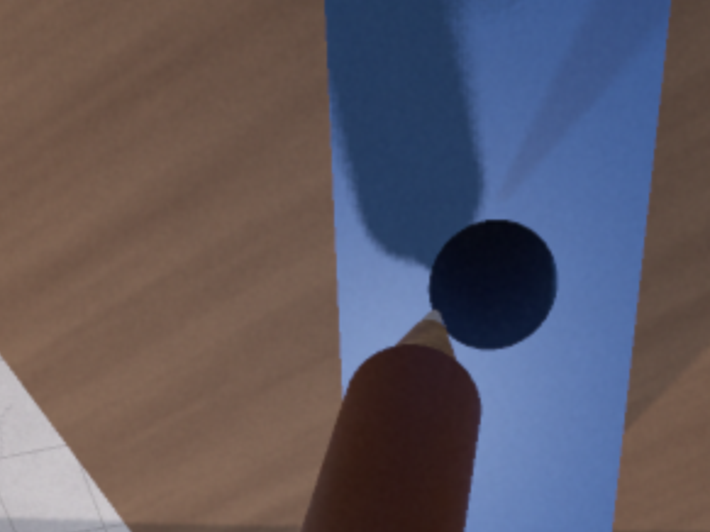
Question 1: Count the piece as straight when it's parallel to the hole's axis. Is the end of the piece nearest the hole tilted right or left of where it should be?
right
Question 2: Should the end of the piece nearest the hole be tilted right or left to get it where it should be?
left
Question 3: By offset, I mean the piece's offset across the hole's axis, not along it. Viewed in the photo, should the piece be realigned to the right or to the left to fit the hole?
Right
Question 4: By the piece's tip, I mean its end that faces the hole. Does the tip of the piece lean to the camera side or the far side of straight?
It leans to the camera side, by 4°.
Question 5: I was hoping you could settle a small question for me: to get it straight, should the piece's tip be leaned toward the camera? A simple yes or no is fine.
No
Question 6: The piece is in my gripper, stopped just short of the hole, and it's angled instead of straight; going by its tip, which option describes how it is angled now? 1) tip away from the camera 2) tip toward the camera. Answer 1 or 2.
2
